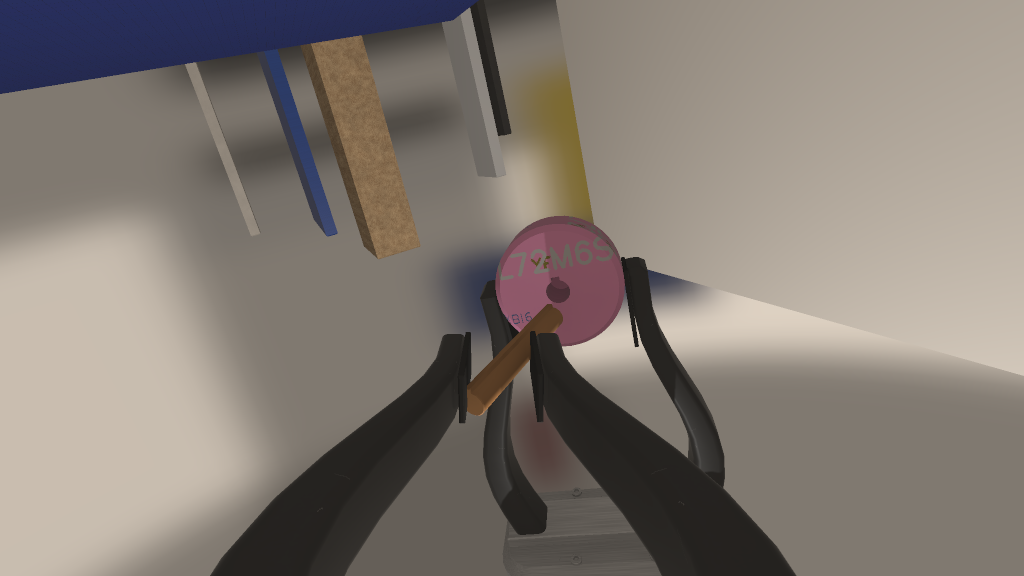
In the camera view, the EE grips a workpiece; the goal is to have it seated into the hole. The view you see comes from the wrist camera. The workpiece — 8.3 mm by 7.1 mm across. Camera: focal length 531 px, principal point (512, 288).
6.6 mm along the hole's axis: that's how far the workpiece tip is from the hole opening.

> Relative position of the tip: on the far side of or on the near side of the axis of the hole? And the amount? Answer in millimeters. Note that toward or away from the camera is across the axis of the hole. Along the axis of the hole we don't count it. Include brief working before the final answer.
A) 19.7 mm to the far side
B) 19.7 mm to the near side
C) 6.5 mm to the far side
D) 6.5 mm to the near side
Tip at (553, 316), hole at (558, 291)
Gap along the axis ≈ 6.6 mm
Pushed straight in, it lands at (554, 309)
Its miss has a component of 17.9 px to the far side
Scale that way ≈ 2.77 px/mm
Offset = 17.9 / 2.77 = 6.5 mm
Answer: C

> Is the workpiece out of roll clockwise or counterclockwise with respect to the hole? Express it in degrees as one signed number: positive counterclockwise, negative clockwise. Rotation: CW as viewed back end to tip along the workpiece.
+2

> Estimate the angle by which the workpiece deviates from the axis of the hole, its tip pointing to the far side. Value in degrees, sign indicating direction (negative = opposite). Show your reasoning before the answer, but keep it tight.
Tip at (553, 316)
50 mm back along its center line: (472, 404)
If it were straight, that would be at (537, 392)
The difference has a component of 33.4 px to the far side
At about 3.5 px/mm, that's 33.4 / 3.5 = 9.5 mm
Its back end leans asin(9.5 / 50) = 11° that way, so its tip points to the near side
Answer: -11

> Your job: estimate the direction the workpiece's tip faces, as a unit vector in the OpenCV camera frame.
[0.47, -0.41, 0.78]

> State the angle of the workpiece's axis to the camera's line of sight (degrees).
38

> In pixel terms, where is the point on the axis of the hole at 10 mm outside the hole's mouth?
(555, 301)
